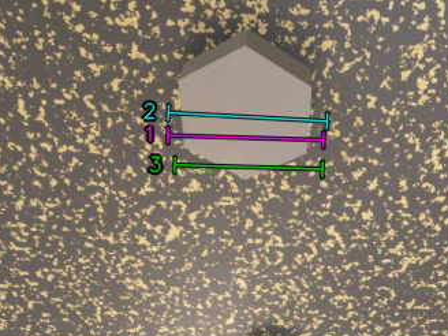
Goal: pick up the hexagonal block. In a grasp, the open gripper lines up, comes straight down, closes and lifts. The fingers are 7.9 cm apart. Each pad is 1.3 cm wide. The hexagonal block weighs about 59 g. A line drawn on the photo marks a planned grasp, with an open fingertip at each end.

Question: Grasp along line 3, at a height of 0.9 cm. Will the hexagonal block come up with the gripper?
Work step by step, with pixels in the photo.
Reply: Open fingertips: [174, 164] and [322, 169]
Way in: clear.
The fingers overlap it by 1.1 cm from their tips.
They only catch its edge, so the first finger pushes it aside.
Answer: No.
